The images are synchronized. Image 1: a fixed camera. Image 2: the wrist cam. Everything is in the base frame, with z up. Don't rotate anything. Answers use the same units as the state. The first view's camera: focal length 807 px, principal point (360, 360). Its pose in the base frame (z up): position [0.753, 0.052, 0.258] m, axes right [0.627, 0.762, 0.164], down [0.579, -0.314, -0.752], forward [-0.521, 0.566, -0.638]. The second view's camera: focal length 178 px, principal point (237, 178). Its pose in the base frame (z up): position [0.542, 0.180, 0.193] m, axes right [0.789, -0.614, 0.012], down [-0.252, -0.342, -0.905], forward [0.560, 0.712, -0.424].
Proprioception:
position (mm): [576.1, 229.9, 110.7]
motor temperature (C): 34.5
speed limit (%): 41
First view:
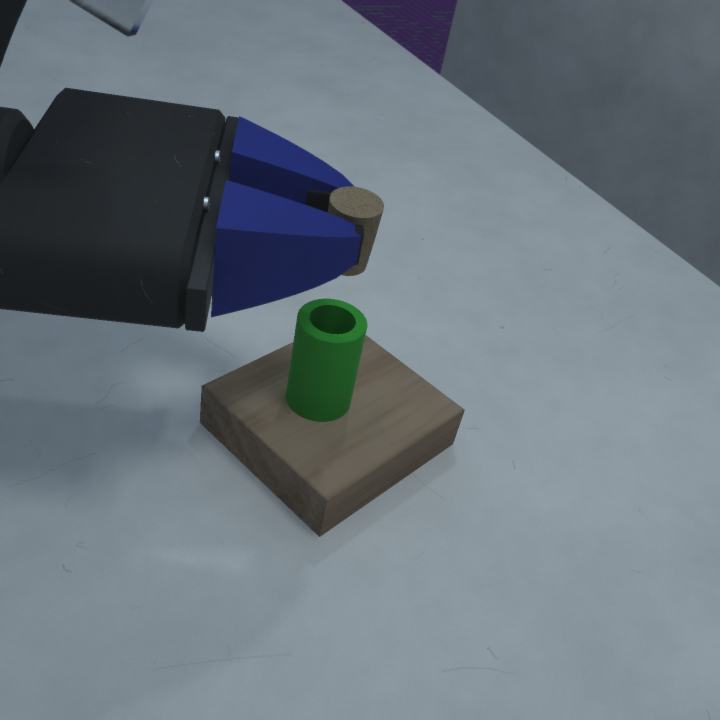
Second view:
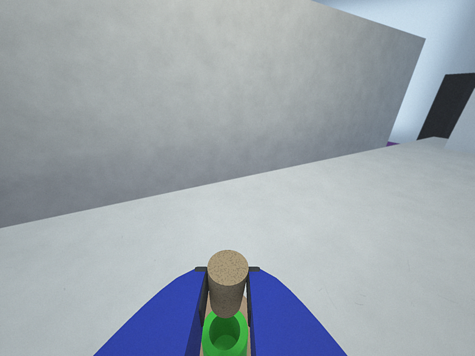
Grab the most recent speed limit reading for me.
41%
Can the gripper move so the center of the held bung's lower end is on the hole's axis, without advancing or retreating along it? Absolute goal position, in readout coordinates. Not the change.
[575.0, 230.2, 110.7]
